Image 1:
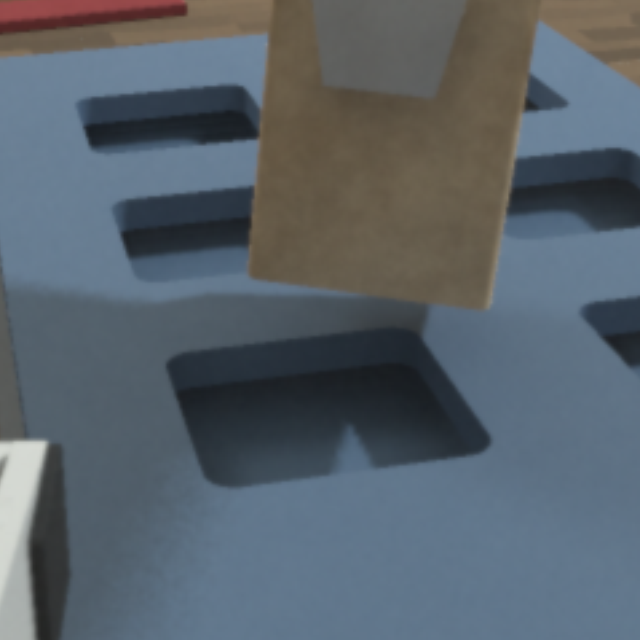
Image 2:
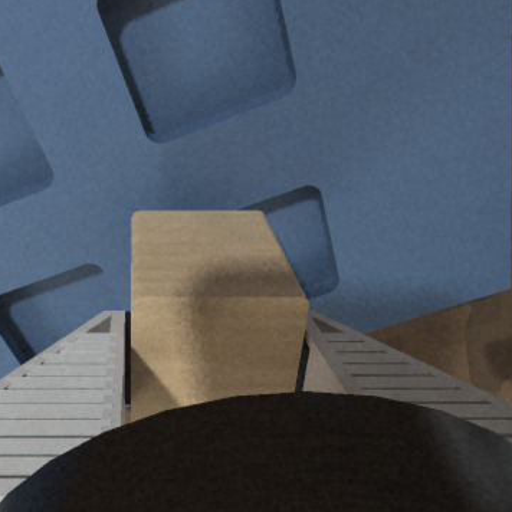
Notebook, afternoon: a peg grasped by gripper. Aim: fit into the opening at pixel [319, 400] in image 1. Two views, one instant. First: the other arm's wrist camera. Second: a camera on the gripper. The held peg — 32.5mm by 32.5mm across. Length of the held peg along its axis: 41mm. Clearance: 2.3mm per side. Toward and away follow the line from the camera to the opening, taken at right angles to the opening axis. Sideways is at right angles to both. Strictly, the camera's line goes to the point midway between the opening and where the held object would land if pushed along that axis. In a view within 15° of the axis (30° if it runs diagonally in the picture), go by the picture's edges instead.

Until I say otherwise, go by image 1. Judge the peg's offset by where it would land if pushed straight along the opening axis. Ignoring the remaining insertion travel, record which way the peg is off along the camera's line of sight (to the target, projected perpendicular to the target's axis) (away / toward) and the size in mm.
Away, 21.1 mm
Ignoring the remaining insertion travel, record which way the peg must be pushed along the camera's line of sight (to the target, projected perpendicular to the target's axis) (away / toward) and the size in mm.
Toward, 21.1 mm
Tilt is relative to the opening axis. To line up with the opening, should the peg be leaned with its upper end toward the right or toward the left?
Its upper end should be leaned toward the left.
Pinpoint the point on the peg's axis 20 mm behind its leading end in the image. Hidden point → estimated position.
[394, 114]
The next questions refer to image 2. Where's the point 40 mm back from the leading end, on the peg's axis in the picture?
[213, 365]
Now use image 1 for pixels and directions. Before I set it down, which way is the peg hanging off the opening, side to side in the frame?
Right
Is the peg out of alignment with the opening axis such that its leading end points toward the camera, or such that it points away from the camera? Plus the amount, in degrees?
Toward, 2.6°
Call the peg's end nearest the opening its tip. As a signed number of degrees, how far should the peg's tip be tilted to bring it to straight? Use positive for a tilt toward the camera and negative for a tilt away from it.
-2.6°
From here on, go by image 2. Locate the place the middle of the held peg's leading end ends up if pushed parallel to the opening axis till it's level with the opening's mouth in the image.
[189, 245]
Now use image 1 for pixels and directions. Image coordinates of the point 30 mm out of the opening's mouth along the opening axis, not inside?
[318, 187]
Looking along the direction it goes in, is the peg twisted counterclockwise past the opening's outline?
No.
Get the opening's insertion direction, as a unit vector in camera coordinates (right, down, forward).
[0.04, 0.88, 0.48]
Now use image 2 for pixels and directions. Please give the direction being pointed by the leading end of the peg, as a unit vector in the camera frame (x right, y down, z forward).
[0.00, -0.49, 0.87]
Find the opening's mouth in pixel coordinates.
[265, 260]
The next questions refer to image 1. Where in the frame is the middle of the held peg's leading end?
[376, 252]
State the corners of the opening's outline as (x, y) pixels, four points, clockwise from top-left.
[161, 354], [411, 324], [501, 451], [208, 492]
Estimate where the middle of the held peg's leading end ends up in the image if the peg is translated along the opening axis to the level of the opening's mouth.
[375, 329]
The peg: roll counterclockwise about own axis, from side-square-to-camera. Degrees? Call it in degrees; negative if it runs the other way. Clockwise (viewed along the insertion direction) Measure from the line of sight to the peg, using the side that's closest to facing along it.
-2.1
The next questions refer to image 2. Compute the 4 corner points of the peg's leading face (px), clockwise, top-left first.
[131, 210], [266, 210], [252, 323], [132, 323]
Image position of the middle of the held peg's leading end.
[195, 270]
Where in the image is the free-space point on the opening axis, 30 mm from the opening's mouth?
[295, 328]
